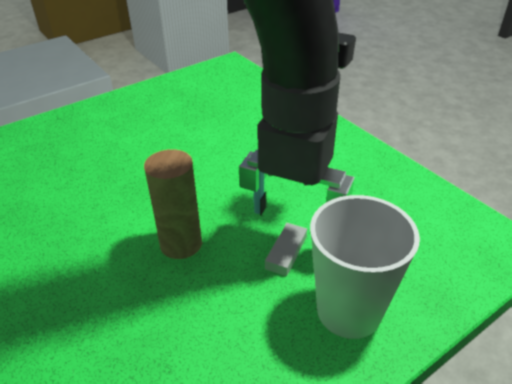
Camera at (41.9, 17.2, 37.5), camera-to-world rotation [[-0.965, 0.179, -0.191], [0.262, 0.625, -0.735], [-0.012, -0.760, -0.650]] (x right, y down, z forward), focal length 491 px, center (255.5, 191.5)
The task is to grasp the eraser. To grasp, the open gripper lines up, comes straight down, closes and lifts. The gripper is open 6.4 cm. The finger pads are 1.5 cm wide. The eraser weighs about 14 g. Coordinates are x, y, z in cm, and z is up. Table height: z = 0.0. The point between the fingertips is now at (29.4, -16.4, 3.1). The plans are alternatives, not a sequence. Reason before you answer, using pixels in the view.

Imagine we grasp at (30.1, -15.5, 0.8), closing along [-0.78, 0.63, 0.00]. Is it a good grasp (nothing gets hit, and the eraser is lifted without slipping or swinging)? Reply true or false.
Open fingertips: (259, 235) and (318, 253)
Their height above the table: 0.8 cm
Way in: clear.
The fingers overlap it by 0.5 cm from their tips.
Width at the pads: 2.2 cm
Once gripped, the pads press on it head-on.
Weight: about 14 g
Center of mass: (286, 248), 0.5 cm horizontally from the middle of where it's gripped
The pads can hold that.
Answer: true

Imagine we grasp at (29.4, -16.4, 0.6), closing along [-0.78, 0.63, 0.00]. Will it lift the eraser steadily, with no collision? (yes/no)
Open fingertips: (263, 229) and (321, 246)
Their height above the table: 0.6 cm
Way in: clear.
The fingers overlap it by 0.6 cm from their tips.
Width at the pads: 2.2 cm
Once gripped, the pads press on it head-on.
Weight: about 14 g
Center of mass: (286, 248), 1.7 cm horizontally from the middle of where it's gripped
The pads can hold that.
Answer: yes
